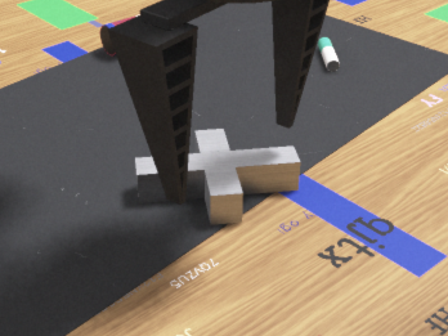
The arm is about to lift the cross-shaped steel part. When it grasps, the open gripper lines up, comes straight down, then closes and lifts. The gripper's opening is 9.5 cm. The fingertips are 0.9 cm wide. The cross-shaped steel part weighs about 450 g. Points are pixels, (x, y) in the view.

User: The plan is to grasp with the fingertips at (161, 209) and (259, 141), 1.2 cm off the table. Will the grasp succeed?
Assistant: Yes
